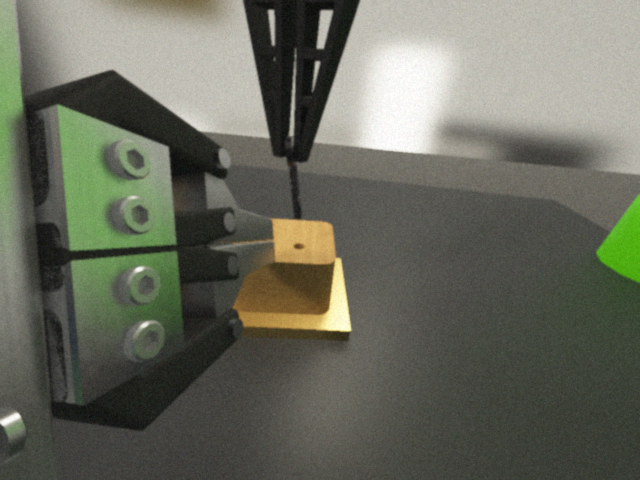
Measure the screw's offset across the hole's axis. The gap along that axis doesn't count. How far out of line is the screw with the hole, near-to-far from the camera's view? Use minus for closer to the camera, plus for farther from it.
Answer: +4.6 mm
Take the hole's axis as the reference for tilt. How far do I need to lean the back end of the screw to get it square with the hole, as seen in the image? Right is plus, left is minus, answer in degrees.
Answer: 7°
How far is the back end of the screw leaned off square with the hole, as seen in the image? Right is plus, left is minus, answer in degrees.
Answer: -7°
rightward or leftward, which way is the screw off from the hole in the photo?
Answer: leftward
